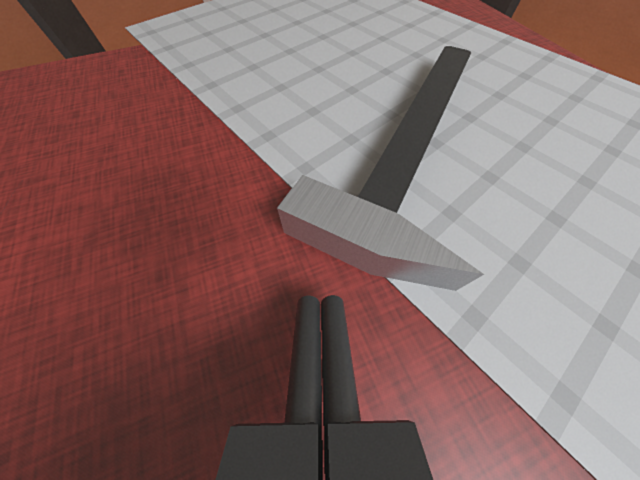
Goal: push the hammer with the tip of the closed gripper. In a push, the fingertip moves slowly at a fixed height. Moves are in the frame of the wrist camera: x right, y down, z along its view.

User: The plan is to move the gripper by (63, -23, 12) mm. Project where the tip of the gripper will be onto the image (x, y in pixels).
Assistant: (457, 251)

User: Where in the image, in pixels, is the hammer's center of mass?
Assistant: (365, 216)

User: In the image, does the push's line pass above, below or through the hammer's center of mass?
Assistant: Below it

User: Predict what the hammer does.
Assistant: It slides, and turns counterclockwise by about 15° (seen from above).

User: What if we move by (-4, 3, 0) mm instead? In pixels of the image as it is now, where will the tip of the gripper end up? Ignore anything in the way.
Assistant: (310, 315)

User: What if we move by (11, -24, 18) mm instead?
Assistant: (344, 248)
